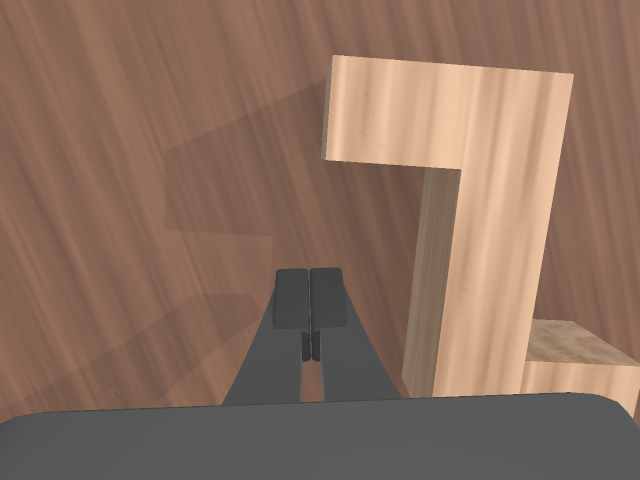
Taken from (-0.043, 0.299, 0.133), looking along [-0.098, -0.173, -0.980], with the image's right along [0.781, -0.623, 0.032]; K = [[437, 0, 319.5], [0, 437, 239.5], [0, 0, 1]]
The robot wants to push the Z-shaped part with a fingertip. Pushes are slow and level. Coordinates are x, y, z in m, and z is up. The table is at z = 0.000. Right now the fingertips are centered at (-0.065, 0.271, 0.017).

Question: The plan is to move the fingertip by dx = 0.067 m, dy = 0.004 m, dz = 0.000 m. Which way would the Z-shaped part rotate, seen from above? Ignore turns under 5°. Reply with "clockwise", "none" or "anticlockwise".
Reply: clockwise
